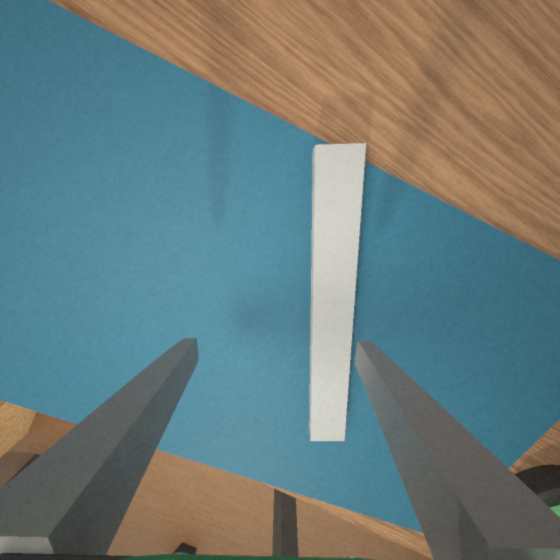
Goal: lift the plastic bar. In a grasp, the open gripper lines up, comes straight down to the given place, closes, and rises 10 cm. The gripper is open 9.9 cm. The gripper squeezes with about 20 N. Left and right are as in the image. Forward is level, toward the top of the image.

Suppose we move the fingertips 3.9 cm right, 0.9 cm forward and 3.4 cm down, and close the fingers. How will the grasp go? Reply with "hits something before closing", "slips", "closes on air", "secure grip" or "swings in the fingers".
secure grip

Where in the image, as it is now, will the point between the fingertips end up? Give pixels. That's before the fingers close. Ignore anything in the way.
[330, 313]

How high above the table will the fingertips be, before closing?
0.6 cm
